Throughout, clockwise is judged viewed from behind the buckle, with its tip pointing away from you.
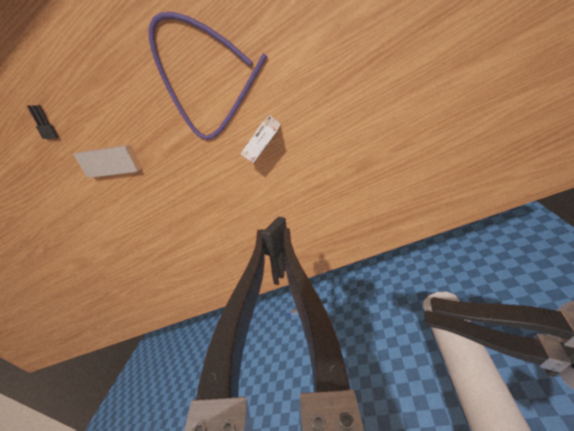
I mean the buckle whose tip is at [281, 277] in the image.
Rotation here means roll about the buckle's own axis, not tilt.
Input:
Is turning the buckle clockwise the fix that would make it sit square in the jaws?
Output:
No
